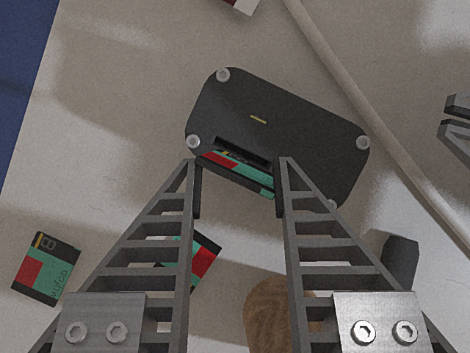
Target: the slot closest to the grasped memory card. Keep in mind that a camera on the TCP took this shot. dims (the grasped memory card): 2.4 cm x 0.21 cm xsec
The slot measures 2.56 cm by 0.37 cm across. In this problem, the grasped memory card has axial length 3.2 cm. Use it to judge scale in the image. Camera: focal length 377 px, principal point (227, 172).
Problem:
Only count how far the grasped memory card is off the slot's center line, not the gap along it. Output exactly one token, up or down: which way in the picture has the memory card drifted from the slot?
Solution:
down

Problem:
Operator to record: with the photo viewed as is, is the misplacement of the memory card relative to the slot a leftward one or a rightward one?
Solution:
Rightward

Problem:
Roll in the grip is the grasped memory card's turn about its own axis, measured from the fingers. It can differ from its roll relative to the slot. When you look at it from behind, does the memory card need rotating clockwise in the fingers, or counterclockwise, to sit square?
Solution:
counterclockwise

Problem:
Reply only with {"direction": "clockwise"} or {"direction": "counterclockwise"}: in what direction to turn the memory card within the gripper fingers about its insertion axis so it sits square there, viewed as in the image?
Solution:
{"direction": "counterclockwise"}

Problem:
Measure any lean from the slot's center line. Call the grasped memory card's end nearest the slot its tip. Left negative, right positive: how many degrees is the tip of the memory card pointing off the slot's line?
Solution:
9°

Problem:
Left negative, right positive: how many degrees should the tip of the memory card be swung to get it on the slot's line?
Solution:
-9°
